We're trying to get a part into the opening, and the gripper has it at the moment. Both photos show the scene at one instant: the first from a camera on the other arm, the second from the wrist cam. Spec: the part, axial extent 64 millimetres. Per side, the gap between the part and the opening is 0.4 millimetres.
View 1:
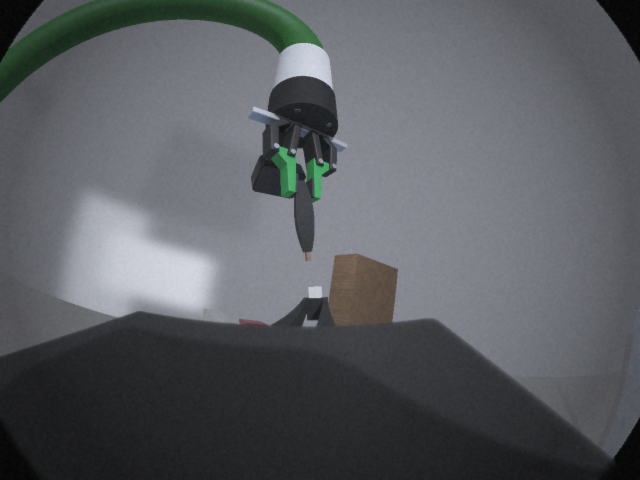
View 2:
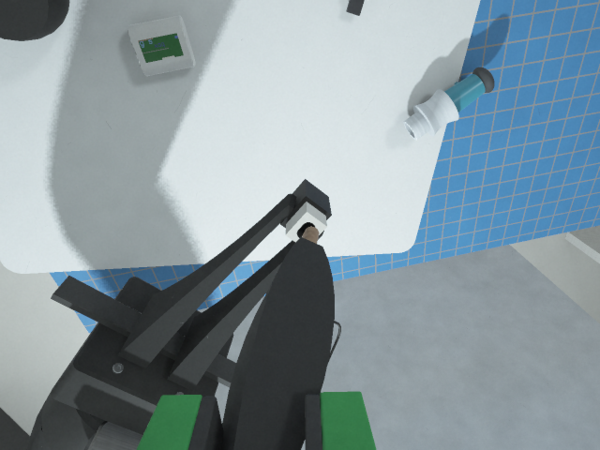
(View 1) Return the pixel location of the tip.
(308, 260)
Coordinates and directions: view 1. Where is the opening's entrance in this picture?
(315, 286)
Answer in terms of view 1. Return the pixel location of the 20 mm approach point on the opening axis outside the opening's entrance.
(314, 259)
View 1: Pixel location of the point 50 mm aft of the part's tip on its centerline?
(302, 198)
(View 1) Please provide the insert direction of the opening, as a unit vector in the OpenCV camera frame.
[0.03, 0.98, -0.21]
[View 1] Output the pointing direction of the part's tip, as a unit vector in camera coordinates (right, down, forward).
[0.10, 0.99, -0.04]
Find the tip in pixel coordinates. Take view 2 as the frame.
(310, 235)
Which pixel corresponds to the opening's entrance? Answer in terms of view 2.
(306, 231)
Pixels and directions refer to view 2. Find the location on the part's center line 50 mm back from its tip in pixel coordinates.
(266, 415)
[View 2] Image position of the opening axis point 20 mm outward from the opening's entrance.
(307, 265)
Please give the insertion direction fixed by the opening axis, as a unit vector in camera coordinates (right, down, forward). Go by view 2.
[0.00, -0.48, 0.88]
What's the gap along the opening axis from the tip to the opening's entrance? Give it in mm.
20 mm
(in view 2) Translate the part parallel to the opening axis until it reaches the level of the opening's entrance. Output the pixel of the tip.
(308, 203)
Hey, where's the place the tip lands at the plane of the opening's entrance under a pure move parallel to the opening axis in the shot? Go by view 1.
(308, 287)
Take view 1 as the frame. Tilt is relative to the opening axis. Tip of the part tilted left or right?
Right
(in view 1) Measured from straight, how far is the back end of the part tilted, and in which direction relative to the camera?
10.1°, toward the camera
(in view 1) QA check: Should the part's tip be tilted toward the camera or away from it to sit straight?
The tip should be tilted 10.1° toward the camera.
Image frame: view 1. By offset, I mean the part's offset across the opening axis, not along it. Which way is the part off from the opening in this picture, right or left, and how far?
Left, 5 mm
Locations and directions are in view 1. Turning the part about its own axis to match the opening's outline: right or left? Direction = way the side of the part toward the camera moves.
Left
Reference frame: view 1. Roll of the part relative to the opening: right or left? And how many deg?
Right, 16.1°
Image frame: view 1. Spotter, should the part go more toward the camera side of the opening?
Yes
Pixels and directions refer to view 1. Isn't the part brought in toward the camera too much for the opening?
No
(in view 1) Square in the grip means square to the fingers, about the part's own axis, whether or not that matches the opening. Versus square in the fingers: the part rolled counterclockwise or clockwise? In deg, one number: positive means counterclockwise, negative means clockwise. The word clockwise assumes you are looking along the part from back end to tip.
-24.0
